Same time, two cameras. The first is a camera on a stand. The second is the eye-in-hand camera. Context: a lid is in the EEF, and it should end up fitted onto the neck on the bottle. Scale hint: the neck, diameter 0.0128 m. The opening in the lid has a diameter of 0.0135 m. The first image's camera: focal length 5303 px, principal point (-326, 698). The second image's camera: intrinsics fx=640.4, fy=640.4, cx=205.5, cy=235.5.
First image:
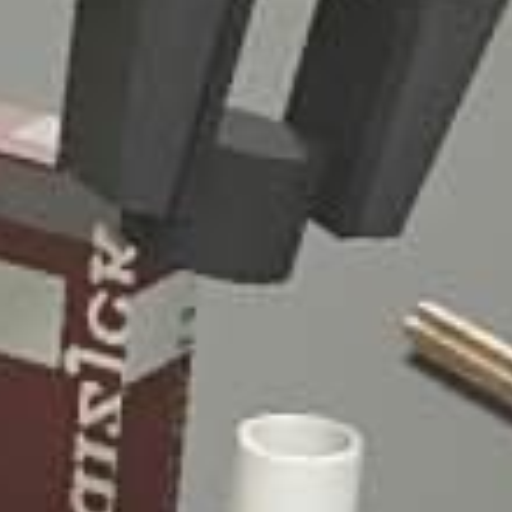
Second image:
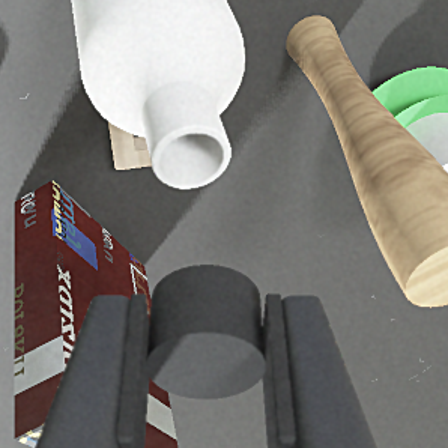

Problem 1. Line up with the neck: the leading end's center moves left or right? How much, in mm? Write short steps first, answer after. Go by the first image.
Leading end at (203, 253), neck at (300, 436)
Gap along the axis ≈ 12.4 mm
Pushed straight on, it lands at (193, 366)
Its miss has a component of 113.3 px left
Scale that way ≈ 9.83 px/mm
Offset = 113.3 / 9.83 = 11.5 mm
Answer: 11.5 mm right
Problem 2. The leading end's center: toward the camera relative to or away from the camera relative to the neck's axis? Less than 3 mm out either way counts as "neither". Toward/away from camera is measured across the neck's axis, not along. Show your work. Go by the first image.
The first image: leading end at (203, 253), neck at (300, 436)
The second image: leading end at (205, 299), neck at (192, 159)
Let g be the gap along the axis, d the offset away from the first image's camera, and s the offset to the right in the first image
s ≈ -11.5 mm
In the first image it looks 17.7 mm out along the axis: 0.93 g + 0.37 d = 17.7
In the second image it looks -4.5 mm across the axis (right is positive): -0.73 d - 0.69 s = -4.5
Solving: g = 12.3 mm, d = 17.0 mm
Answer: away
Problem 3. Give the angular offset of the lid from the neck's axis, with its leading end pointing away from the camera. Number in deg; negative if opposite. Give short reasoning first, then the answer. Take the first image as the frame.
If it were straight, the lid would be seen about 70° from end-on
It's seen about 76° from end-on
Its tail end leans 76 - 70 = 6° away from the camera, so its leading end points toward the camera
Answer: -6
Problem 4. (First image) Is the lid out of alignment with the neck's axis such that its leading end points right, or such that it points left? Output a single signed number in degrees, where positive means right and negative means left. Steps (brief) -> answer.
Leading end at (203, 253)
10 mm back along its center line: (230, 162)
If it were straight, that would be at (212, 161)
The difference has a component of 17.8 px right
At about 9.84 px/mm, that's 17.8 / 9.84 = 1.8 mm
Its tail end leans asin(1.8 / 10) = 10° that way, so its leading end points left
Answer: -10
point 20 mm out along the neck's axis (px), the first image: (319, 249)
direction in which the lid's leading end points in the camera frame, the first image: [-0.24, 0.91, 0.34]
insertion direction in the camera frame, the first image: [-0.05, 0.91, 0.42]
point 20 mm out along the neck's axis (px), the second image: (219, 251)
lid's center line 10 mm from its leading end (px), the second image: (205, 349)
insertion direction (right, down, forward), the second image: [-0.20, -0.71, 0.67]
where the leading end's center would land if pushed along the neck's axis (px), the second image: (192, 246)
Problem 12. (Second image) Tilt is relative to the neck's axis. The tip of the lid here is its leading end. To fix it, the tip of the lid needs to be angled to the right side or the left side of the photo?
It needs to be angled to the left side.
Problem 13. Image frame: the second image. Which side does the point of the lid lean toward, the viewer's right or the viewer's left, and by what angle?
The viewer's right, 11°
